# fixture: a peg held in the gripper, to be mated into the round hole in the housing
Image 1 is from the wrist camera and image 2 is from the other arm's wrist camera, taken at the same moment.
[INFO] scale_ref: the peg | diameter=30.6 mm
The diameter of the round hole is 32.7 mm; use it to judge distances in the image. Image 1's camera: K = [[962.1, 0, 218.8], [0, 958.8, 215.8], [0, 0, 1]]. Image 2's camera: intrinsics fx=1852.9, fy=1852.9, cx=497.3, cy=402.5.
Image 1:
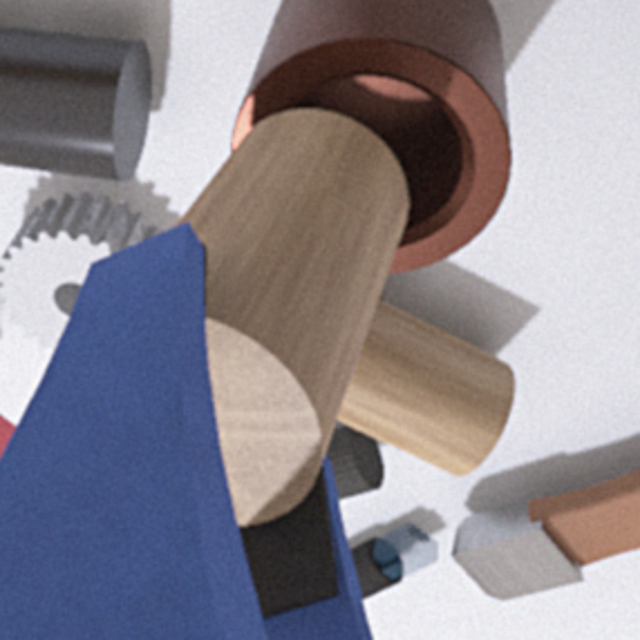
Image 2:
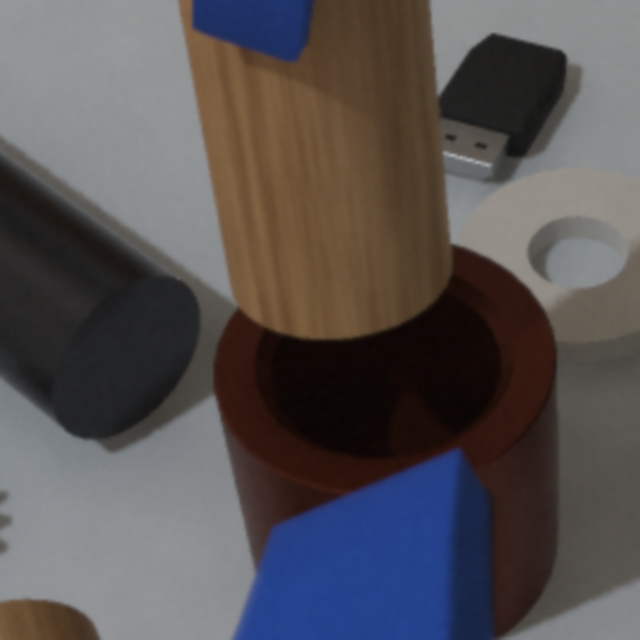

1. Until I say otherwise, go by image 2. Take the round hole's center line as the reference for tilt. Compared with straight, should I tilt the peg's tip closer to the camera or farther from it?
Farther from the camera.
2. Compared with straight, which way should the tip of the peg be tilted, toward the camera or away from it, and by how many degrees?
Away from the camera, 10°
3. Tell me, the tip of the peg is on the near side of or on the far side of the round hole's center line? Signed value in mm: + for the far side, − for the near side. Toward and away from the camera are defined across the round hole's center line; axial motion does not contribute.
6
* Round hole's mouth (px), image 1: (366,166)
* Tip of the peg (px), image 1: (314,196)
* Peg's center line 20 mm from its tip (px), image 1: (282,255)
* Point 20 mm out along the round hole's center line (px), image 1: (357,233)
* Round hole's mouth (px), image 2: (384,356)
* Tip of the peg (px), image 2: (341,269)
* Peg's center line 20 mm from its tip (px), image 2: (324,146)
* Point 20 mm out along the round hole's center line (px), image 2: (373,257)
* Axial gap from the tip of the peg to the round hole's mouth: 12 mm
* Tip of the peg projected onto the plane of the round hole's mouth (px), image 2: (349,327)
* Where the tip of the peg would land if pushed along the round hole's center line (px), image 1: (322,158)
